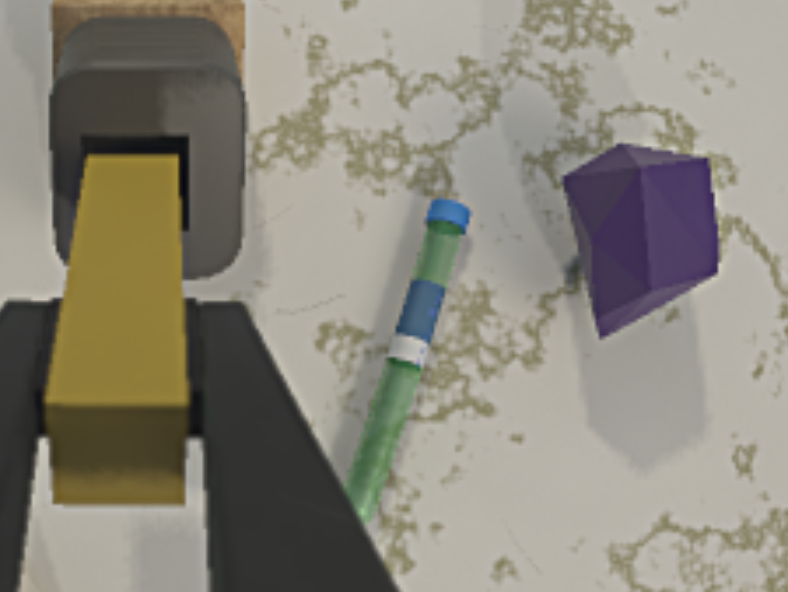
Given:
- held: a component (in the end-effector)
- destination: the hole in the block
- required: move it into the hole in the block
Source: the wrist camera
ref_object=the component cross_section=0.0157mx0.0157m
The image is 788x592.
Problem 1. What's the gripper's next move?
It's lined up and straight, so slide it straight in.
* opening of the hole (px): (135, 184)
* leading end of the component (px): (132, 197)
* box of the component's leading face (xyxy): [87, 155, 177, 236]
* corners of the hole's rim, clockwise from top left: (81, 135), (189, 135), (188, 231), (84, 231)
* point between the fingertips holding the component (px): (124, 321)
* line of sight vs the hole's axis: 24.8°
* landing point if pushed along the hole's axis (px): (133, 185)
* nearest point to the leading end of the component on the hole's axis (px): (135, 196)
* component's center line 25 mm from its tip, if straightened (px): (129, 266)
